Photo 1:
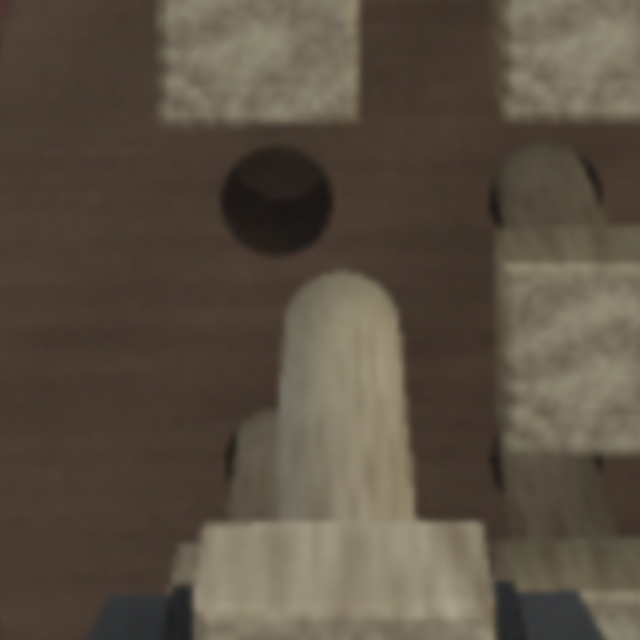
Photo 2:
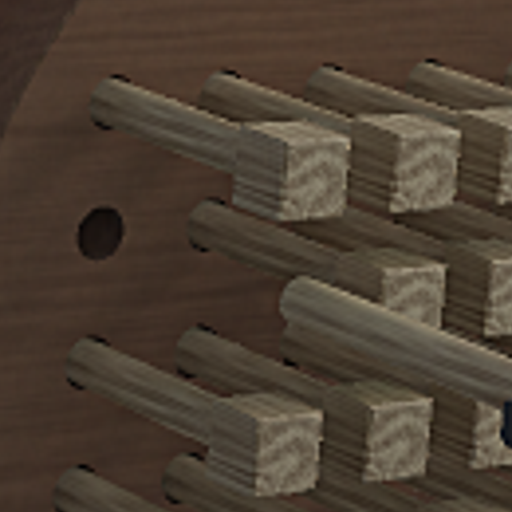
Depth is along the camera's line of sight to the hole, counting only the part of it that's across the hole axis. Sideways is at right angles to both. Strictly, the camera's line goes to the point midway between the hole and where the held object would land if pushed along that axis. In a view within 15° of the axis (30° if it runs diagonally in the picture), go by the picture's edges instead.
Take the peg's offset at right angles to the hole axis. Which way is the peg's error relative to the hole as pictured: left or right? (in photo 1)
Right
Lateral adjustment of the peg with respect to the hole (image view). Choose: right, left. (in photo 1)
Left
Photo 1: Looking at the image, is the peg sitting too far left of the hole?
No
